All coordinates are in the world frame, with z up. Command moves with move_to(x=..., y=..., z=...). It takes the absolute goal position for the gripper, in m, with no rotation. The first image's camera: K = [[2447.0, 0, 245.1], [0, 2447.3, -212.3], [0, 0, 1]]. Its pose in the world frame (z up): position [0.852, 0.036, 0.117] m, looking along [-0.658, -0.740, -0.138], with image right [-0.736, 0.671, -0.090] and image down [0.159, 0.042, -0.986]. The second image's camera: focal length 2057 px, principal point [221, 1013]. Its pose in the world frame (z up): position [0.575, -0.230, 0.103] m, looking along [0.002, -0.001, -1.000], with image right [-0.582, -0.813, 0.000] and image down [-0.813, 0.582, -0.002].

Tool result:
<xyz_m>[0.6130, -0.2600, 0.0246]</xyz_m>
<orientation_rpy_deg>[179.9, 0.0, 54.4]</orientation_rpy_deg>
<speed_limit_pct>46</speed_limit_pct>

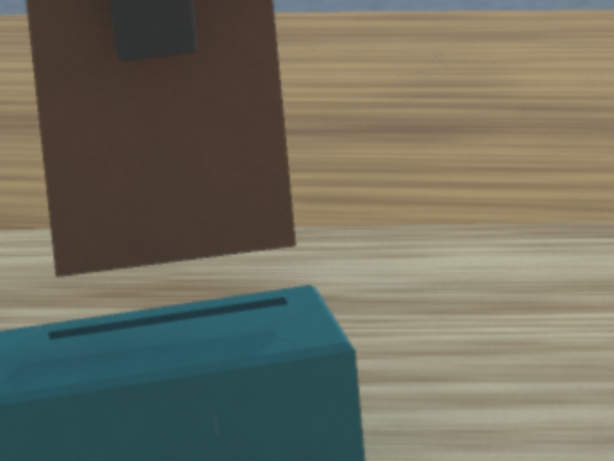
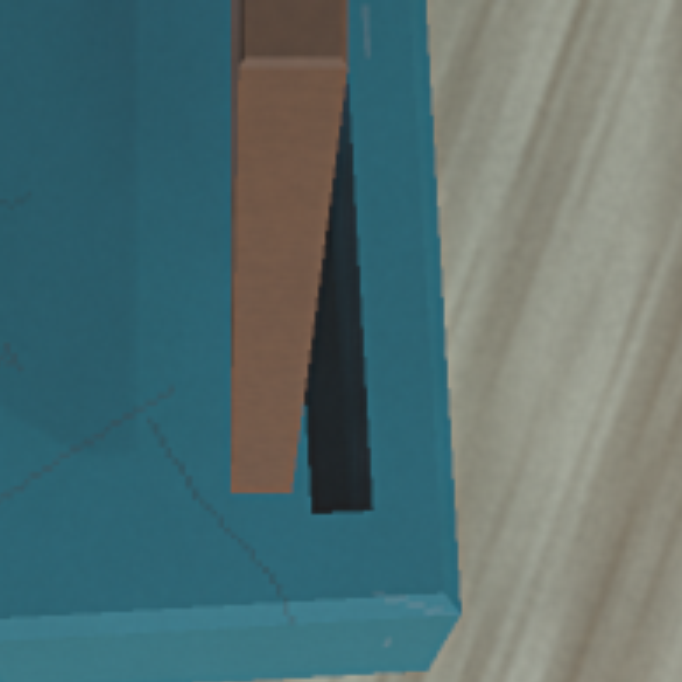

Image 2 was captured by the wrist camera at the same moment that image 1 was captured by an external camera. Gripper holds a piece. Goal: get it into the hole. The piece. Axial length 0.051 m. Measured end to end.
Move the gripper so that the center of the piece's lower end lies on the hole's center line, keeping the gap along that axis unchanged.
move_to(x=0.6122, y=-0.2644, z=0.0246)
